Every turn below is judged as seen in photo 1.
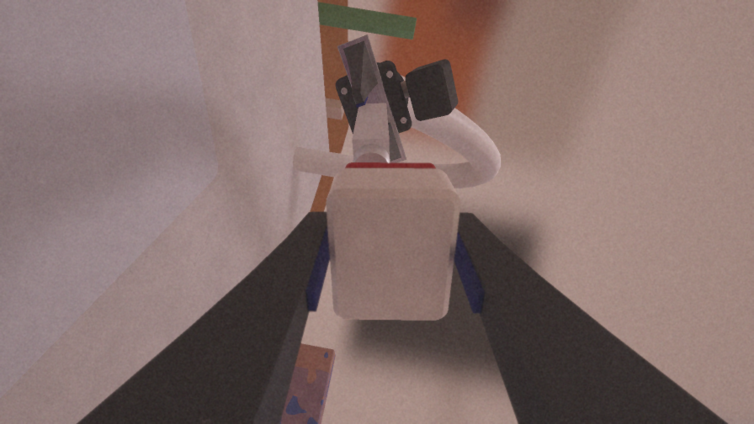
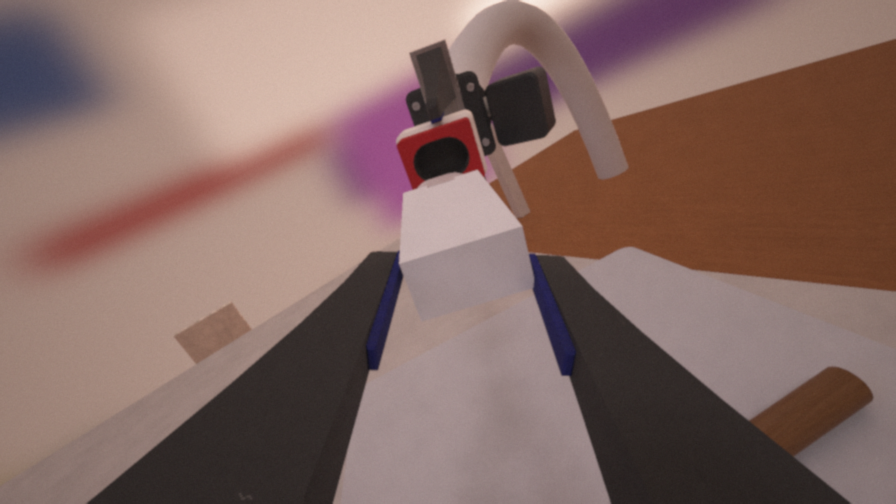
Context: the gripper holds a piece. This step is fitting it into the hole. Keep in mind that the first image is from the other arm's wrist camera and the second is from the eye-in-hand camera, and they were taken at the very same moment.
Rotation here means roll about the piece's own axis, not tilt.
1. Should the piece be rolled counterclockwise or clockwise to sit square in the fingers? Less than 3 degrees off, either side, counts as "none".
Counterclockwise

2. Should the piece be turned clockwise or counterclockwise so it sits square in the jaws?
Counterclockwise
